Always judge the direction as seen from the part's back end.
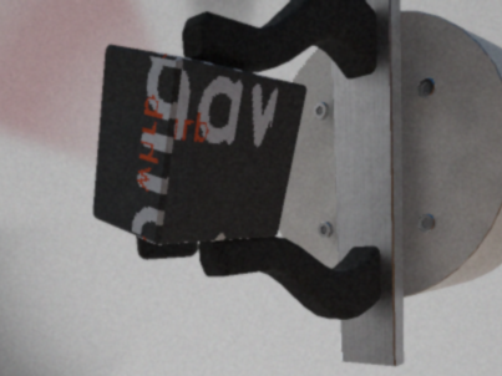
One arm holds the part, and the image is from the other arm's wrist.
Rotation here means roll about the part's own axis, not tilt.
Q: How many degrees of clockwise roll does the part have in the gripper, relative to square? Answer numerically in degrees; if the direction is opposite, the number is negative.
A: -18
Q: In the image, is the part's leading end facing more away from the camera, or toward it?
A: toward
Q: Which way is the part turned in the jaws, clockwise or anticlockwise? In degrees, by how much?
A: 18 degrees anticlockwise
